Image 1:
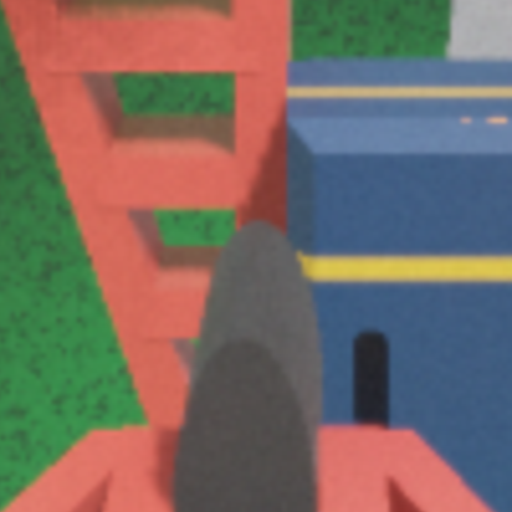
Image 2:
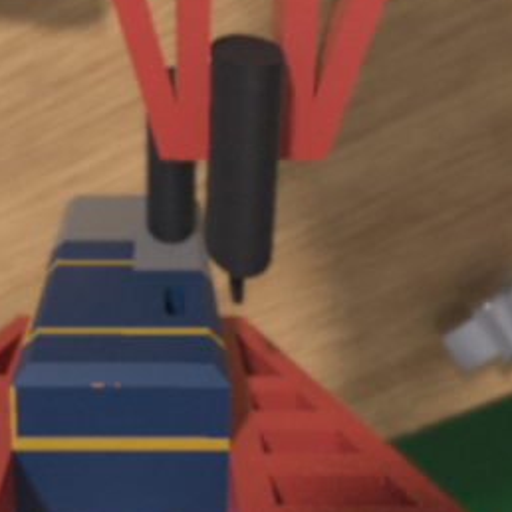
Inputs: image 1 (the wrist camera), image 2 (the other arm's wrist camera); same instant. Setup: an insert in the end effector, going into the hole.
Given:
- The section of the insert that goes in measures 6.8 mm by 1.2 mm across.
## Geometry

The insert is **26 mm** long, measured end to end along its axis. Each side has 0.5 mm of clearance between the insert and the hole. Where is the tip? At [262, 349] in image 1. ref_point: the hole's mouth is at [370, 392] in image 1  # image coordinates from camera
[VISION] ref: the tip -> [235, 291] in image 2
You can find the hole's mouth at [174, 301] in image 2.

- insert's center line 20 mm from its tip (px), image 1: [249, 480]
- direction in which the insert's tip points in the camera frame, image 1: [0.04, -0.16, 0.99]
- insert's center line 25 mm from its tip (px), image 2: [246, 55]
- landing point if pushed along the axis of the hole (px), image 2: [234, 315]
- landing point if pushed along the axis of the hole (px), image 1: [263, 332]
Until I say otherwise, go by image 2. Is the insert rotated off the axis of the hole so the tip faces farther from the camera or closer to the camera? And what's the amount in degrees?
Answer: farther, 1.9 degrees
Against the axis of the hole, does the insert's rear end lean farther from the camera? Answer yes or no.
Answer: no
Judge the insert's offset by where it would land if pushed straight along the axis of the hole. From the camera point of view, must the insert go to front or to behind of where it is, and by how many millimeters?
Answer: To behind, 3.3 mm
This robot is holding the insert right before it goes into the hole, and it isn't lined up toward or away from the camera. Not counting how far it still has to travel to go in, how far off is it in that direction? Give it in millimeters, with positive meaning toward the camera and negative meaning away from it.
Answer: +3.3 mm
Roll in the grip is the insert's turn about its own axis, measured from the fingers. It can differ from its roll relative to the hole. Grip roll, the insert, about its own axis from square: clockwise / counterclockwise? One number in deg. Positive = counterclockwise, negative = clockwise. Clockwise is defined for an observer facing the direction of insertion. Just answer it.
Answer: 0.0
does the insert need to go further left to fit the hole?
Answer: yes
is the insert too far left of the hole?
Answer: no
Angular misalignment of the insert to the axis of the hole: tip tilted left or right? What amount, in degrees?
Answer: left, 1.0 degrees
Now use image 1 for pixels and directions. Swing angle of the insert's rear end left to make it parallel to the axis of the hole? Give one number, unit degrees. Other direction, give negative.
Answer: -0.8
